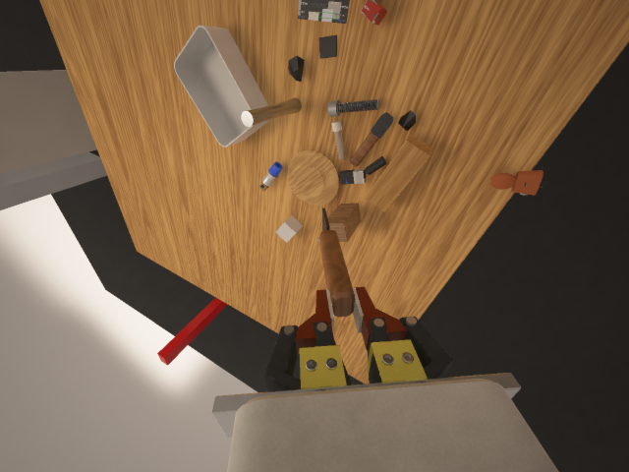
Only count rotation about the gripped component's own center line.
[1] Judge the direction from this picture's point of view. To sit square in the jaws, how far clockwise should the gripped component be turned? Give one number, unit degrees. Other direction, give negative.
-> 0.0
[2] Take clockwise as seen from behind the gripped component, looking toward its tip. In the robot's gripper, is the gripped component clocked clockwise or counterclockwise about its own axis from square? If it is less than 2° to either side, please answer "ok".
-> ok
